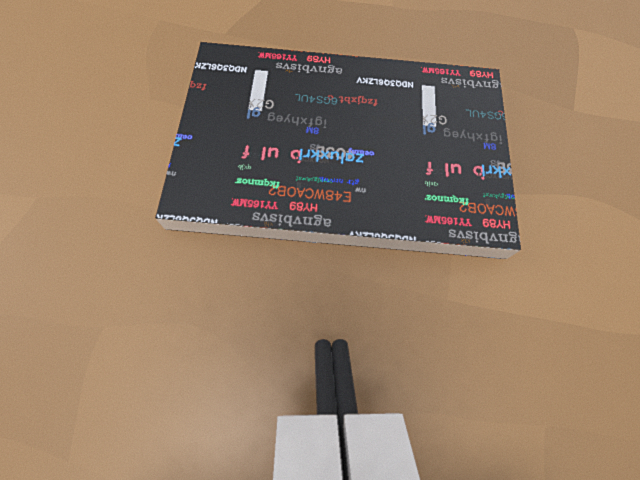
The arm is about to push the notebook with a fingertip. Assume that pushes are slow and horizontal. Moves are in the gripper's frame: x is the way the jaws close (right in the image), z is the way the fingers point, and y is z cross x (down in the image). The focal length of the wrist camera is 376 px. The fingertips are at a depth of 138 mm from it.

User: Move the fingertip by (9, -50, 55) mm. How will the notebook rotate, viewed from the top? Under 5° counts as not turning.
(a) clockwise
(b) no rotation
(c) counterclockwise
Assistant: b
